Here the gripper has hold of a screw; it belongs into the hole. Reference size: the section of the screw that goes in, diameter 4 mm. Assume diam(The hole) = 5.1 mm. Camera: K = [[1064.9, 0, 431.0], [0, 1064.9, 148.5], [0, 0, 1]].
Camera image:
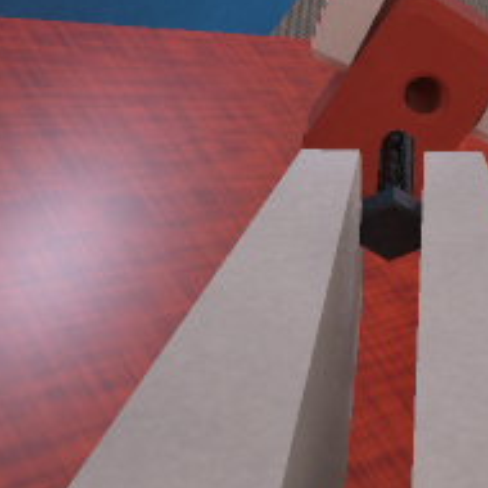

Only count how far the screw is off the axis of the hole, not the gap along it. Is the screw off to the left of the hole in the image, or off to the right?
It's off to the left.
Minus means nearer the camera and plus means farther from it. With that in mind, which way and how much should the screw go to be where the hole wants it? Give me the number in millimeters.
-1.2 mm
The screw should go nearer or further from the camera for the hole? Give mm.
Nearer, 1.2 mm.
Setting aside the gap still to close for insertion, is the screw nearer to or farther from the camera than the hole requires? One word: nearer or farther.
farther
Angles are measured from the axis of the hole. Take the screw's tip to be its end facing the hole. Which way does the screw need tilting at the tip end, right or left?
Left
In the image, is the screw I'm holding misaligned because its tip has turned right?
Yes
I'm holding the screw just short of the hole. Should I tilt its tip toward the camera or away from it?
Away from the camera.
